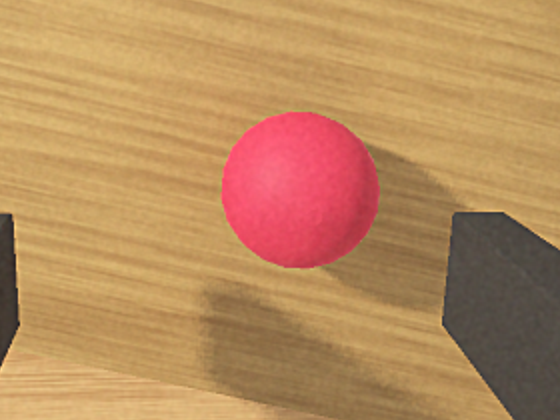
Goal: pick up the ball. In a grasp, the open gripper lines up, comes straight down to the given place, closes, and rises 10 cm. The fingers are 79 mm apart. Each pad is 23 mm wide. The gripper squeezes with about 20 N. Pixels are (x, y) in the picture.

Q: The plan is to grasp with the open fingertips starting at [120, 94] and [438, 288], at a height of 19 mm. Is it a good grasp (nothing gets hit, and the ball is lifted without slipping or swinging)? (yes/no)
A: yes
